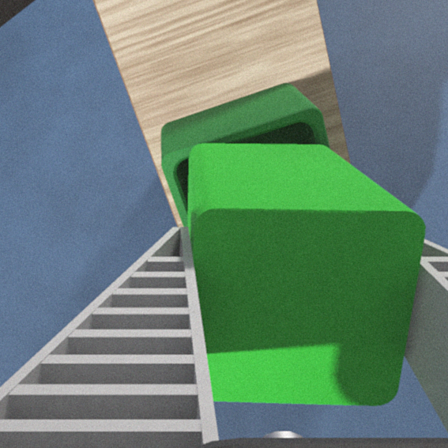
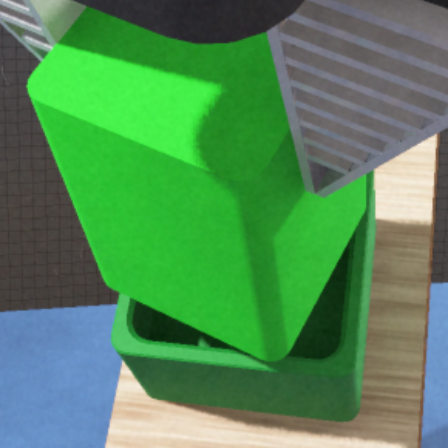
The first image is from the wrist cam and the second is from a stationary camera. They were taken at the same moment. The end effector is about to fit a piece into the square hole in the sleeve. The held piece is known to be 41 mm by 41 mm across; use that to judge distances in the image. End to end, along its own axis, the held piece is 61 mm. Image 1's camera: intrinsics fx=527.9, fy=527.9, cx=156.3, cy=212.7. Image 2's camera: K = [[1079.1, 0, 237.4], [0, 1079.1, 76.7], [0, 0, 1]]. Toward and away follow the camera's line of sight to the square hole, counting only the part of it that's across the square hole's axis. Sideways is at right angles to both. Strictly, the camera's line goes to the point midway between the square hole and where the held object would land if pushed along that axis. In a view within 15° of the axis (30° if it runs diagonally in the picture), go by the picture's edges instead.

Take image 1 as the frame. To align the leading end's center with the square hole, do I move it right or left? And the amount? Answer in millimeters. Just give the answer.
right, 1.5 mm
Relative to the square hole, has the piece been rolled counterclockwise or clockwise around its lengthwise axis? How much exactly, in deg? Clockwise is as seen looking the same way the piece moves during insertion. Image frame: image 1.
clockwise, 19°
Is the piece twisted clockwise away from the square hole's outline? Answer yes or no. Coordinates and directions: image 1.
Yes
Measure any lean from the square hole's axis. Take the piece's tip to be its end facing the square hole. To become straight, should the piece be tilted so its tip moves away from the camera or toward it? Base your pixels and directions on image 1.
It should be tilted so its tip moves toward the camera.
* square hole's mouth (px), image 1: [258, 203]
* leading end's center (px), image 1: [256, 212]
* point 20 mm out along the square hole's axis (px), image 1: [271, 234]
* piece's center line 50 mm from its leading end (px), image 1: [289, 287]
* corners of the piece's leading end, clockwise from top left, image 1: [189, 143], [333, 144], [319, 276], [186, 273]
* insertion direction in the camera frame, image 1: [0.01, -0.43, 0.90]
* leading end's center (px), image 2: [236, 237]
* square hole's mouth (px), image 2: [246, 248]
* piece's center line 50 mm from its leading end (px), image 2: [206, 83]
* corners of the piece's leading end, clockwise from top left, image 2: [198, 127], [372, 195], [280, 368], [95, 280]
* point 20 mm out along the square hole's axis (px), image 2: [234, 207]
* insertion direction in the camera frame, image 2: [0.12, 0.52, 0.85]
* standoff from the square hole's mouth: 5.0 mm
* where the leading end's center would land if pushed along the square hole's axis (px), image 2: [239, 247]
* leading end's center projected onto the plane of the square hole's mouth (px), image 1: [253, 205]
